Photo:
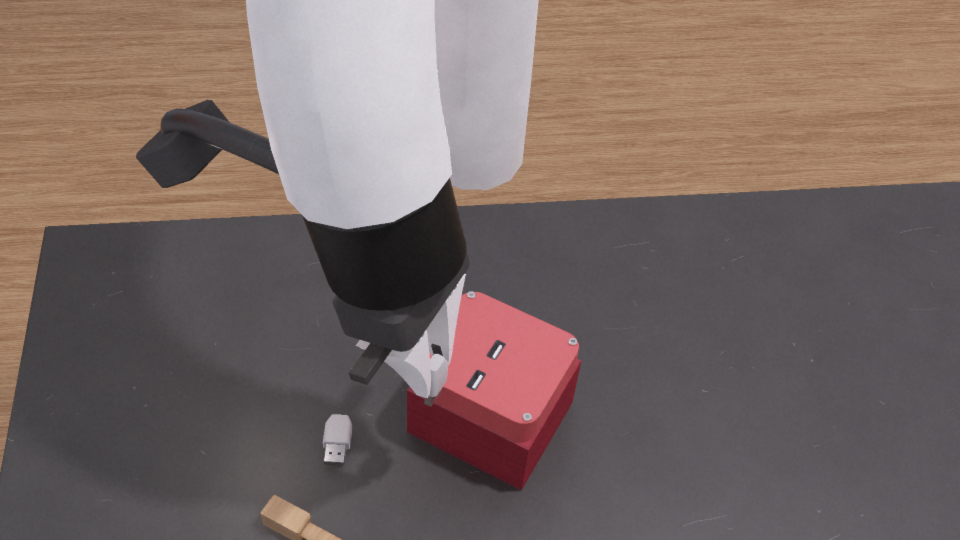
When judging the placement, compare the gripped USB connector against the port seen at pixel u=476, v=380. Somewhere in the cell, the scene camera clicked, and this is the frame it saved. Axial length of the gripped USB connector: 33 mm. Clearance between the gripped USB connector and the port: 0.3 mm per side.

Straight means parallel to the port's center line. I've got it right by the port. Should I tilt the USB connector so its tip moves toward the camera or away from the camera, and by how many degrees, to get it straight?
Tip away from the camera, 3°
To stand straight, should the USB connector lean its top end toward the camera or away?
toward
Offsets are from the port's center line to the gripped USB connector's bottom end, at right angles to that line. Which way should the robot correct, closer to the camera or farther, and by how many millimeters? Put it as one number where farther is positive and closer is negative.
+18.9 mm
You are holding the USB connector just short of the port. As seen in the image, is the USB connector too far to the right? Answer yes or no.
No
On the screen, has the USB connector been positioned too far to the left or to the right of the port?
It has been positioned too far to the left.
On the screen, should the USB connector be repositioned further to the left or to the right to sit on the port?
It should be repositioned further to the right.
